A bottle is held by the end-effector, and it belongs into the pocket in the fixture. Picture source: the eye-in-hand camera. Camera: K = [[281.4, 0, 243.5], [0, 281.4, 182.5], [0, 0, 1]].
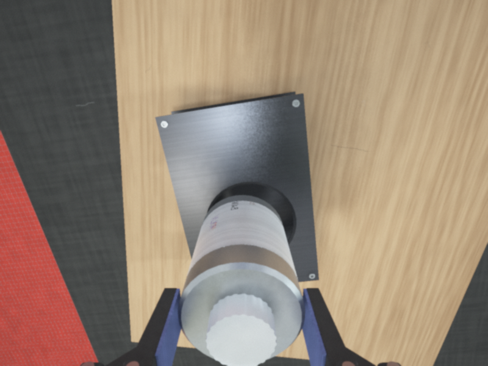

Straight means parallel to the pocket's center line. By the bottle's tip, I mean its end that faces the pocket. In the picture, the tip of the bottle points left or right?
left
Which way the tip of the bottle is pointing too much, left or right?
It points too much to the left.
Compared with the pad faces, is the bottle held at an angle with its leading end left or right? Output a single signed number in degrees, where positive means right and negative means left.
0
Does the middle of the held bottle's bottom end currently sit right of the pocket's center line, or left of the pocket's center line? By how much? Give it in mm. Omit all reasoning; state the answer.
left, 6.0 mm
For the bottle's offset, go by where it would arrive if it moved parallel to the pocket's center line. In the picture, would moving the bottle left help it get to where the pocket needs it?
No
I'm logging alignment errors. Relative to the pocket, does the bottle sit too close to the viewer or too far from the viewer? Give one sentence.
It sits too far from the viewer.
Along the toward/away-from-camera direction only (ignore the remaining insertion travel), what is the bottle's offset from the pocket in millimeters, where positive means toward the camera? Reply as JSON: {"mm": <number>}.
{"mm": -1.4}
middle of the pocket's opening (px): (250, 224)
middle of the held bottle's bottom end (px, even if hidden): (242, 231)
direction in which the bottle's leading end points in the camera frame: [0.00, -0.33, 0.94]
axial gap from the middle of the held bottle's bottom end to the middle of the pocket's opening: 9.3 mm
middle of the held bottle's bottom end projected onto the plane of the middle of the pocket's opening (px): (242, 225)
